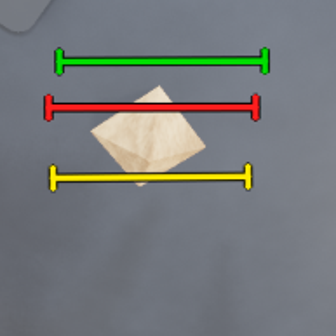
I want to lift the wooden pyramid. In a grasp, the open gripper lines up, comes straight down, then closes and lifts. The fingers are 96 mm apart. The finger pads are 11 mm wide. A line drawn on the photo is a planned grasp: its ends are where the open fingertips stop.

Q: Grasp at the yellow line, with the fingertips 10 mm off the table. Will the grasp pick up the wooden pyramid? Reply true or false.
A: false
